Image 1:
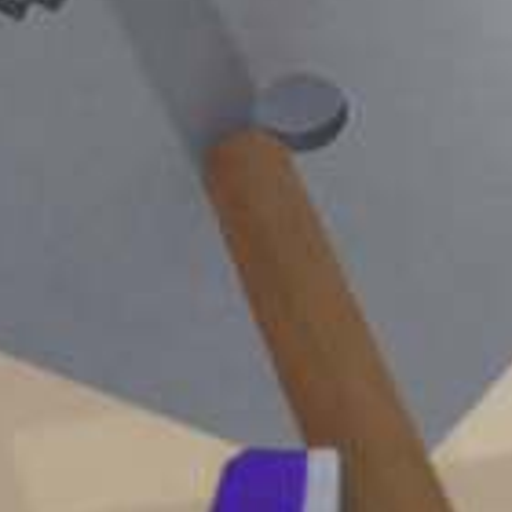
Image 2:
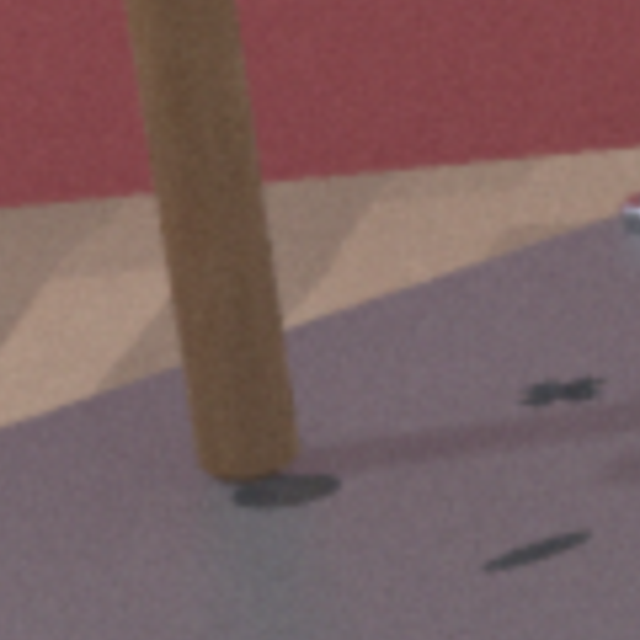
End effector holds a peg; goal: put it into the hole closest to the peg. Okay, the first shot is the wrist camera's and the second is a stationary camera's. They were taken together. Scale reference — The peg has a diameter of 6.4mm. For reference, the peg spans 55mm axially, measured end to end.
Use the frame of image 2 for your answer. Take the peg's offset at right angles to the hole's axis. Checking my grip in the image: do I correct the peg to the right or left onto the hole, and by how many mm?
Right, 2.0 mm

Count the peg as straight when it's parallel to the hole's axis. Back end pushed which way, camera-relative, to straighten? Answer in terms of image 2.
Away from the camera.

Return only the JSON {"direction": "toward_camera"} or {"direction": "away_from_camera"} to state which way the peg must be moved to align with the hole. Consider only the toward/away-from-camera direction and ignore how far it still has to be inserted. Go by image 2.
{"direction": "toward_camera"}

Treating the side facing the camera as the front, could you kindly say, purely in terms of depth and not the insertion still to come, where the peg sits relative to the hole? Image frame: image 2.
Behind it
